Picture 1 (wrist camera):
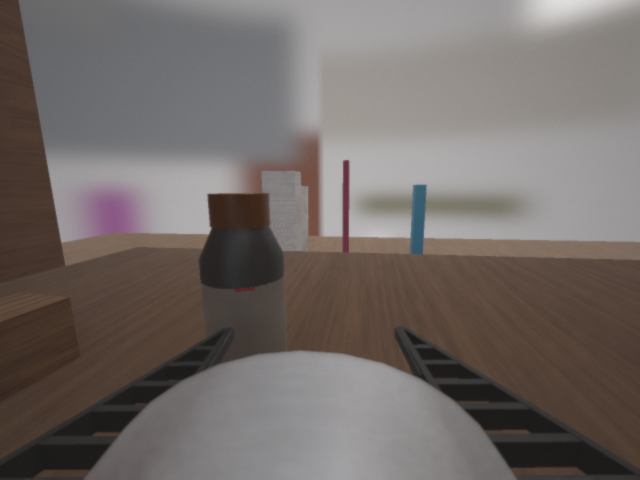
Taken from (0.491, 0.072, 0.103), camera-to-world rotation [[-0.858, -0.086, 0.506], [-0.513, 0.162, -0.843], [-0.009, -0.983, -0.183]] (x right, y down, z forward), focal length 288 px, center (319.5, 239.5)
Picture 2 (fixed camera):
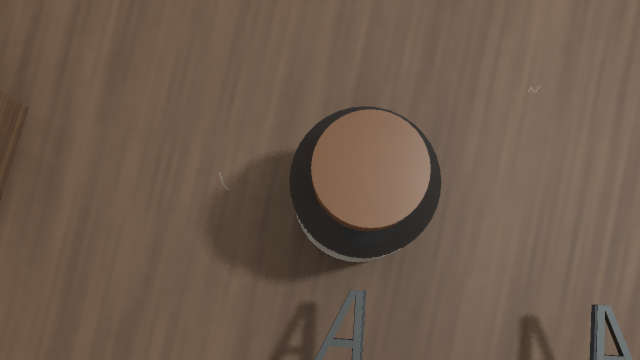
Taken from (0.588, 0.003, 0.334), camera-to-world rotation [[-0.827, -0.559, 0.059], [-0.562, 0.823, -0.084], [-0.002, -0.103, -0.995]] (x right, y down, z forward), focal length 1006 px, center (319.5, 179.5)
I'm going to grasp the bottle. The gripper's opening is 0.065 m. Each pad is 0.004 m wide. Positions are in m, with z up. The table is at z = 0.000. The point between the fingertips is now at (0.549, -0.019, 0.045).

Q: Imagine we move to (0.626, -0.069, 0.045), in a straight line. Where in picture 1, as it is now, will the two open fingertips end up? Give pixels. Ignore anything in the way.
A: (210, 273) and (304, 272)

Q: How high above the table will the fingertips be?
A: 0.045 m

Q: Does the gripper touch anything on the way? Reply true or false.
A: true
